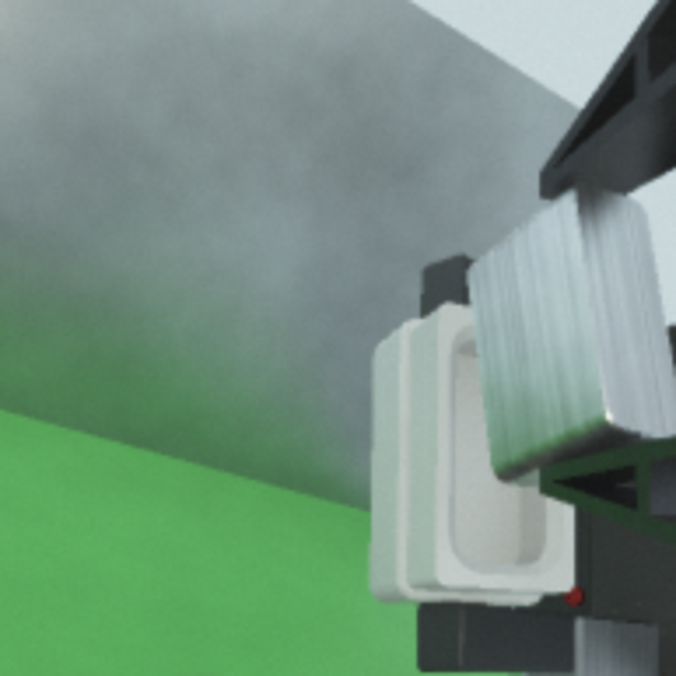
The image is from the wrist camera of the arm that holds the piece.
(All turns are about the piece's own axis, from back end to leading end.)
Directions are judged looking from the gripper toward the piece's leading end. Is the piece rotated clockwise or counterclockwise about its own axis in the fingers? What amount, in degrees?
Clockwise, 2°

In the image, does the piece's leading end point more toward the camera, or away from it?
Away
